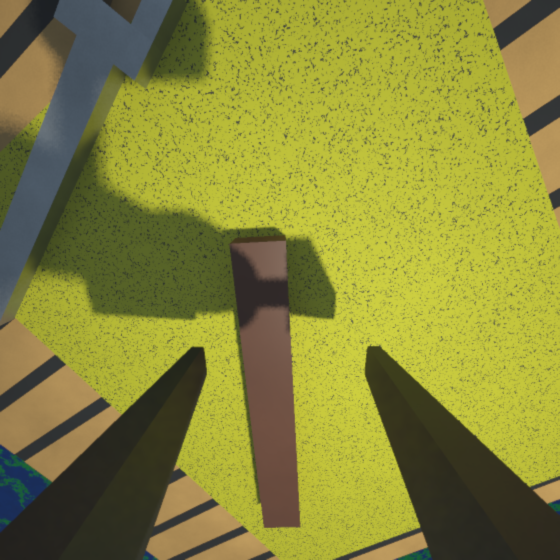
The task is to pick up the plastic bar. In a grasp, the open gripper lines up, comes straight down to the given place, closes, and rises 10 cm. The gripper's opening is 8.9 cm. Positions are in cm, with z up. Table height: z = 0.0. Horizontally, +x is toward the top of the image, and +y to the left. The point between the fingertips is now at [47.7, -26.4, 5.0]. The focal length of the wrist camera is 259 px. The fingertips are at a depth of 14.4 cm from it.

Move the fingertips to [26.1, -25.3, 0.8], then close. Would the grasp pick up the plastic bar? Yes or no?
No

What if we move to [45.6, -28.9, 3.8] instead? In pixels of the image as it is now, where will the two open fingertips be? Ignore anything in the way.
[253, 376] and [396, 376]
